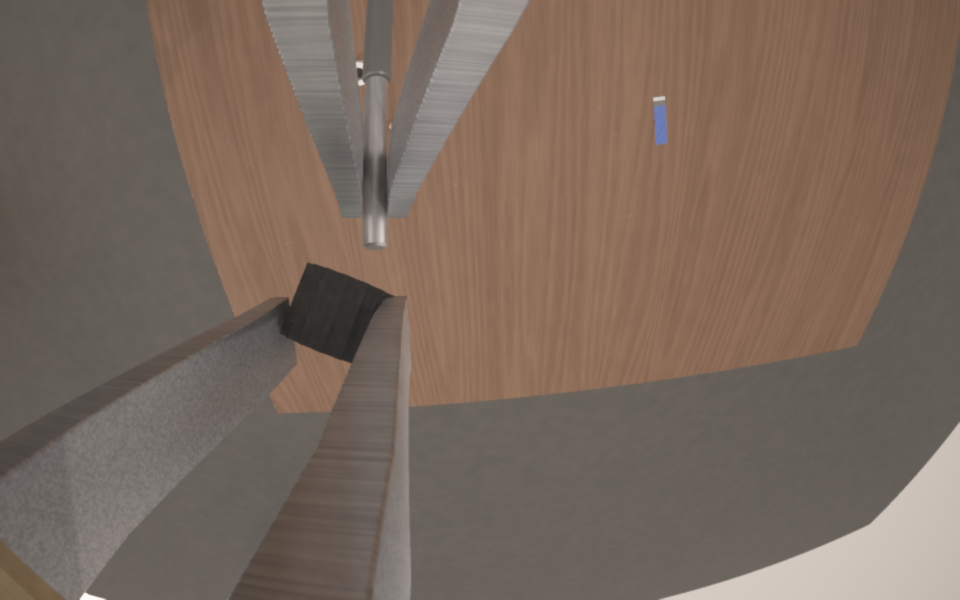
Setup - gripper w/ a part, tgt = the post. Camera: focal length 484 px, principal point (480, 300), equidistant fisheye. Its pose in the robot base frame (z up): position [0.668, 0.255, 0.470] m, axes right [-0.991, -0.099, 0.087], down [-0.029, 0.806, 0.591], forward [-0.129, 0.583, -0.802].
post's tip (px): (375, 247)
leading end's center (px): (352, 281)
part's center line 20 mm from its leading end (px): (329, 340)
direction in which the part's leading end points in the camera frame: [0.34, -0.93, 0.14]
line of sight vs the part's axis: 86°
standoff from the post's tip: 11 mm
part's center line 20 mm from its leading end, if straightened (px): (353, 344)
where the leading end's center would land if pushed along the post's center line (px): (351, 246)
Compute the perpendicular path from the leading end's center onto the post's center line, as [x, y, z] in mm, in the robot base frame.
[-7.5, 2.0, -2.8]
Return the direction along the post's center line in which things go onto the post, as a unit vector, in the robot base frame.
[0.07, -0.72, -0.69]
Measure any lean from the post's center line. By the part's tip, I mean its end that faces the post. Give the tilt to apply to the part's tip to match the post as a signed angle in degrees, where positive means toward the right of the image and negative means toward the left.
-23°
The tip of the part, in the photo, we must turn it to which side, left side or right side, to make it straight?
left
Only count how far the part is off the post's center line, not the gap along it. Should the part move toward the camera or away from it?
away
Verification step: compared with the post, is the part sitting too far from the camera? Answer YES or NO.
NO
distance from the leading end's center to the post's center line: 8 mm
